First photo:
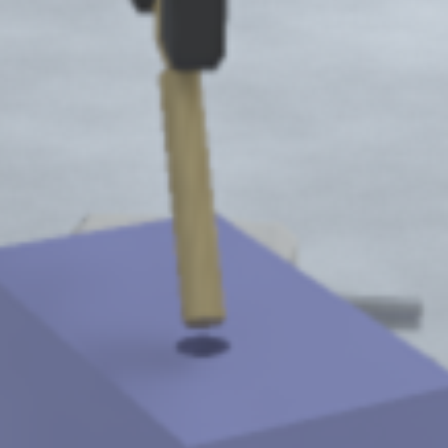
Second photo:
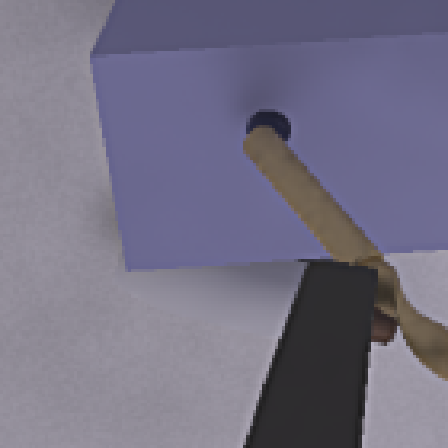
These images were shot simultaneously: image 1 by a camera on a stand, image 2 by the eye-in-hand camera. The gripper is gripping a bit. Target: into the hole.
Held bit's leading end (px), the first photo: (204, 325)
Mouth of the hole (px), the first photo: (202, 346)
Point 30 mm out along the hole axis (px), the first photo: (201, 32)
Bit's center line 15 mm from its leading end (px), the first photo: (188, 168)
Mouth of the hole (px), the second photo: (269, 129)
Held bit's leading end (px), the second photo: (257, 139)
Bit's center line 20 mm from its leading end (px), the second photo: (346, 243)
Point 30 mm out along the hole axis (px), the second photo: (231, 289)
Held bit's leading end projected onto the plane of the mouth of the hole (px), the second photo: (260, 128)
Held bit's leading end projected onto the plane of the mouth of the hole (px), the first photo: (204, 350)
